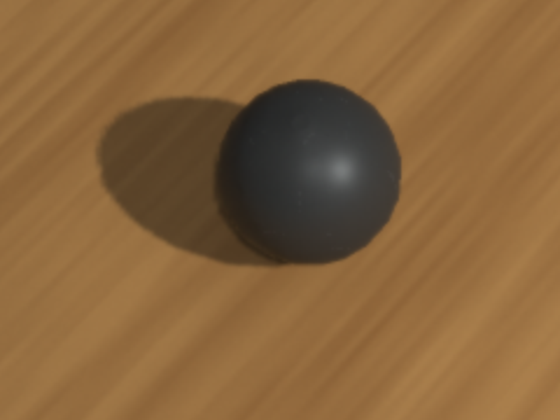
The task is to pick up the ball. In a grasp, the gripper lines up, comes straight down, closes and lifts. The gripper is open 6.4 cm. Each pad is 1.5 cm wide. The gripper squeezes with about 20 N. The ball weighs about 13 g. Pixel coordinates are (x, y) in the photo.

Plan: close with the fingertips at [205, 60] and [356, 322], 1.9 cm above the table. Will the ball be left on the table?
No.
